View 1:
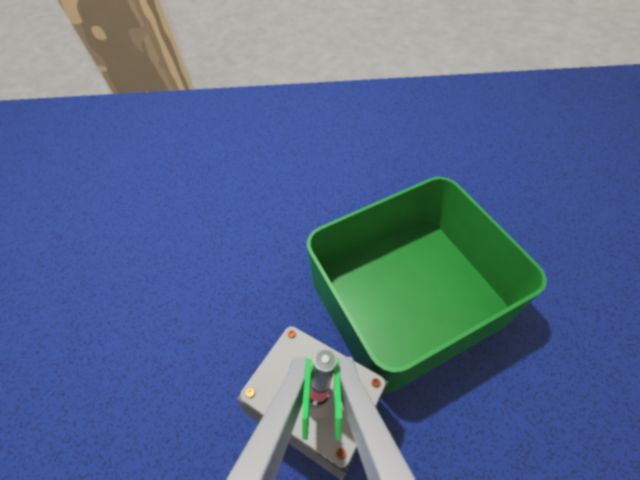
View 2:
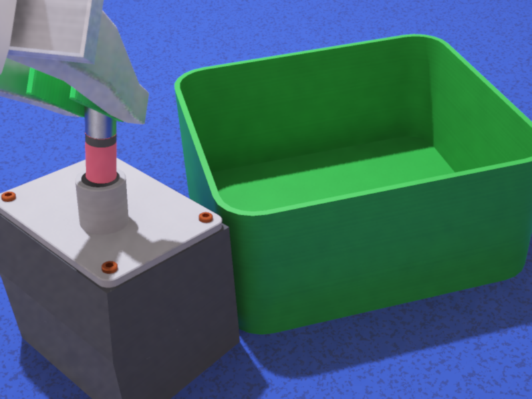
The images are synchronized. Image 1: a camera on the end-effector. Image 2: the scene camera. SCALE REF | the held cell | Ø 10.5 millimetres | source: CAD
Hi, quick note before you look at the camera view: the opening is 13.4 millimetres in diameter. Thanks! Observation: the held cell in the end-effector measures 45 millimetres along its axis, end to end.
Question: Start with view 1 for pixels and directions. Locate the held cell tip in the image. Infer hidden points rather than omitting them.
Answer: x=318, y=392

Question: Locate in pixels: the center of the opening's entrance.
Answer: x=318, y=392

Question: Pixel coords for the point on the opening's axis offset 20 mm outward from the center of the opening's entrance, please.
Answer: x=318, y=379

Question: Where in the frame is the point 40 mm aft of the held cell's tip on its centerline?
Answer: x=324, y=363

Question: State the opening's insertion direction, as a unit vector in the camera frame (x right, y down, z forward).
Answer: [-0.02, 0.64, 0.77]

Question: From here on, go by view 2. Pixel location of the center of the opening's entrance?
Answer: x=100, y=177

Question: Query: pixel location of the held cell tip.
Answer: x=101, y=176

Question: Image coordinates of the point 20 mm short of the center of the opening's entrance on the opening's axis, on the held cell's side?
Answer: x=96, y=126

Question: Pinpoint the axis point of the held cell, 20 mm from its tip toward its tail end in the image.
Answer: x=100, y=125

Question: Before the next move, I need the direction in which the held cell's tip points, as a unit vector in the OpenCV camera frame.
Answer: [-0.11, 0.85, 0.52]

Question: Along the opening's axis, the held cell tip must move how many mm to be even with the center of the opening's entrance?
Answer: 0.5 mm

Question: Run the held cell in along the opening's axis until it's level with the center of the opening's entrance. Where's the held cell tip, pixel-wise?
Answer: x=101, y=177

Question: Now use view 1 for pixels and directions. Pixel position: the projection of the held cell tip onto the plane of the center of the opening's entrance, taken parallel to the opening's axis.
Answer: x=318, y=392

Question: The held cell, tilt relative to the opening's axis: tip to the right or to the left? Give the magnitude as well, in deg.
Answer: Left, 4 degrees

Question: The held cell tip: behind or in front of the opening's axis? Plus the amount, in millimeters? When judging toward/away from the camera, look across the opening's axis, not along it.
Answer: 0.0 mm

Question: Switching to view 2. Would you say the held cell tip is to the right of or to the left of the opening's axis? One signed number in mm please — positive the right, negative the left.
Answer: 0.3

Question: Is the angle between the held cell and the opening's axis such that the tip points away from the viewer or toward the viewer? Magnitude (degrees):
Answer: Away, 1 degree
